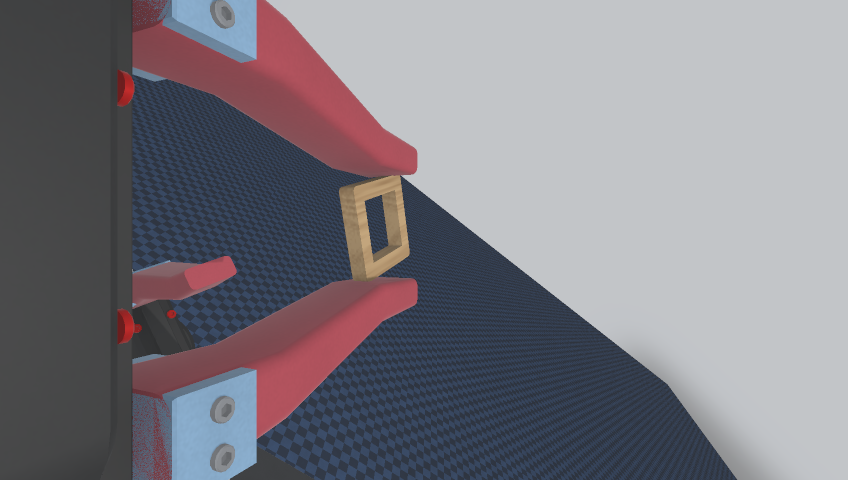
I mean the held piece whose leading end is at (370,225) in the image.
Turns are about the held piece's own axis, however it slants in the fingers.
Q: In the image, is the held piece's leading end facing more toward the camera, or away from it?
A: Away

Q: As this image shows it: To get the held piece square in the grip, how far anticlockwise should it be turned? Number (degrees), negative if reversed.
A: -15
